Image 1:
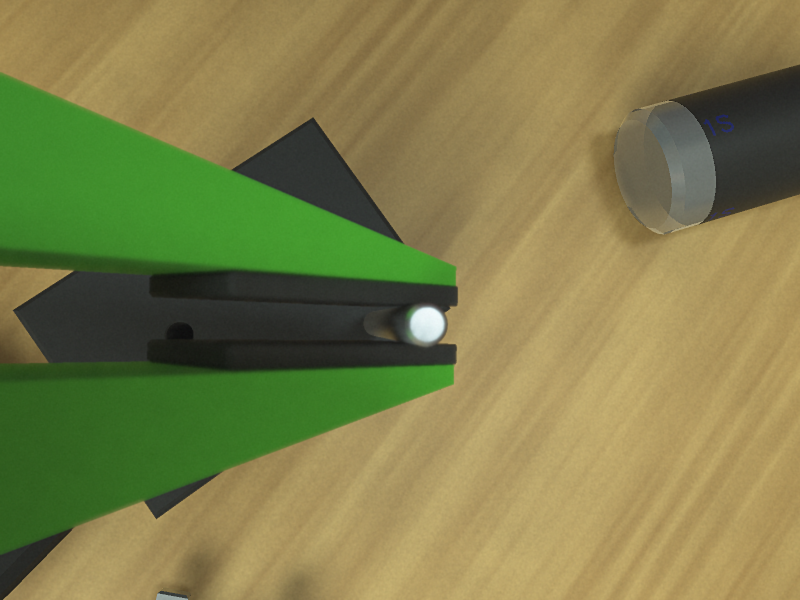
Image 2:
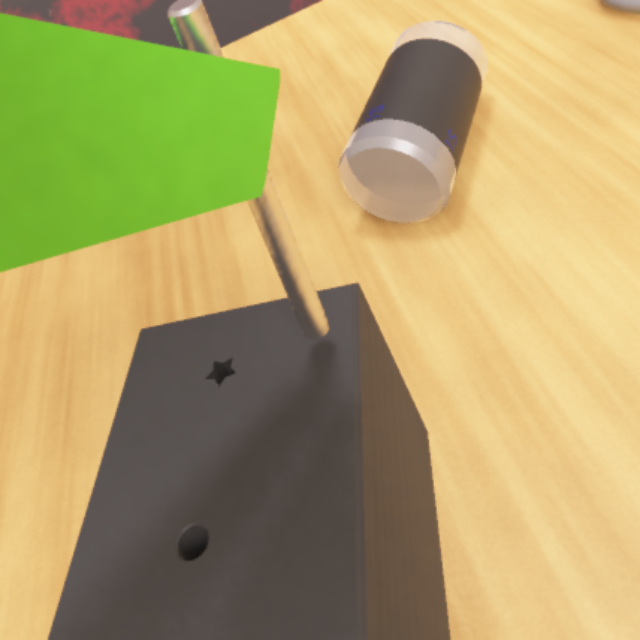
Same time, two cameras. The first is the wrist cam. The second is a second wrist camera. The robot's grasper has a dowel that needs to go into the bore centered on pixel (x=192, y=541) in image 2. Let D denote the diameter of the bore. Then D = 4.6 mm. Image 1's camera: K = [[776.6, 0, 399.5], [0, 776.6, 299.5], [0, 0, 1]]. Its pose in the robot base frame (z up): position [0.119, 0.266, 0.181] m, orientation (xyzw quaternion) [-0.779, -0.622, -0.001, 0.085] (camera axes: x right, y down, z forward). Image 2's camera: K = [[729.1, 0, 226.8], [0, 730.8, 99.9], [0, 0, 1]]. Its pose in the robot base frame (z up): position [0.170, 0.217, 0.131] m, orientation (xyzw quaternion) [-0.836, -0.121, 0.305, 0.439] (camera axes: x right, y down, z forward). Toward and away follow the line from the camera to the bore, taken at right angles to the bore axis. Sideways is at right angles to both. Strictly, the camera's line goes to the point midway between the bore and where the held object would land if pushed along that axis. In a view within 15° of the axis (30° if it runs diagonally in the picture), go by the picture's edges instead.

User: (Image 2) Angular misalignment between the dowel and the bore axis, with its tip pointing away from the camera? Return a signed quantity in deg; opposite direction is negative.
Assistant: 5
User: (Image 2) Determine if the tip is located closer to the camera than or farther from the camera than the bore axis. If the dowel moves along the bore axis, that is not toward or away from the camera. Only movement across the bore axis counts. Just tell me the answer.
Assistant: Farther
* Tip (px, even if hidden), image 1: (375, 323)
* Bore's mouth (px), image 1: (179, 334)
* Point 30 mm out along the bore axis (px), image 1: (141, 315)
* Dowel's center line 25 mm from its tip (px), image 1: (390, 323)
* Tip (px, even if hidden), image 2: (316, 329)
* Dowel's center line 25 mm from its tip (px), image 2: (269, 213)
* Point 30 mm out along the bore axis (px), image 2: (82, 399)
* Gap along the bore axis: 4 mm
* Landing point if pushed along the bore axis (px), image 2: (325, 346)
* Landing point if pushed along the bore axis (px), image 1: (374, 325)
